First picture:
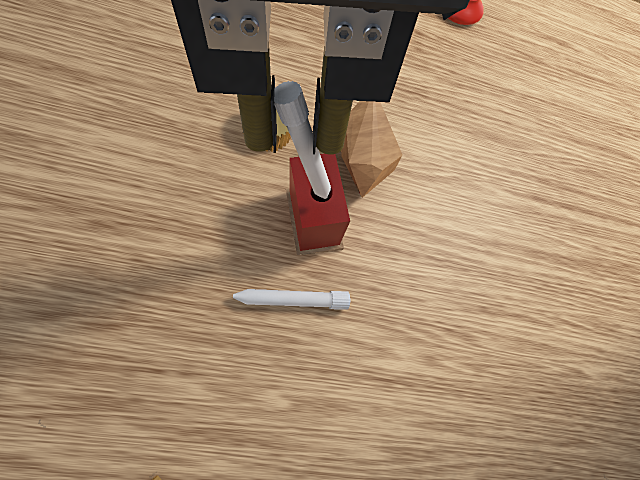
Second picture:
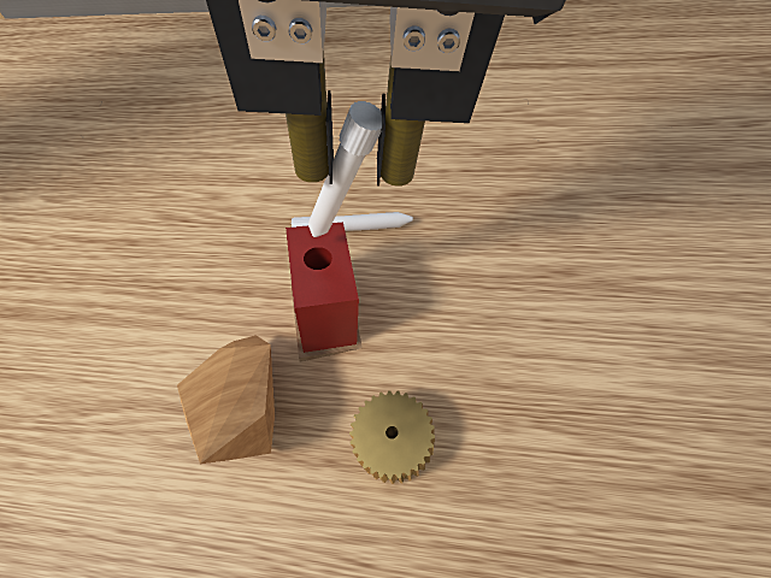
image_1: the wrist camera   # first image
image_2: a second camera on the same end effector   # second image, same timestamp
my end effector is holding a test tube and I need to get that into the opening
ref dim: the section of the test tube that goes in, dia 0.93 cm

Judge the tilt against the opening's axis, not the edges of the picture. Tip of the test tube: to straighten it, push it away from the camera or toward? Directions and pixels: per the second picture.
Toward
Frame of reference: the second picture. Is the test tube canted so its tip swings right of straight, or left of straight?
Left
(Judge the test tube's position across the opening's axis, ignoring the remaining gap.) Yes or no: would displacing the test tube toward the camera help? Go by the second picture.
Yes
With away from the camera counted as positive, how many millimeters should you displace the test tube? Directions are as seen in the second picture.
-7.1 mm
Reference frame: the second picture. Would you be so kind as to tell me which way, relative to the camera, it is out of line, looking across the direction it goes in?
Away from the camera
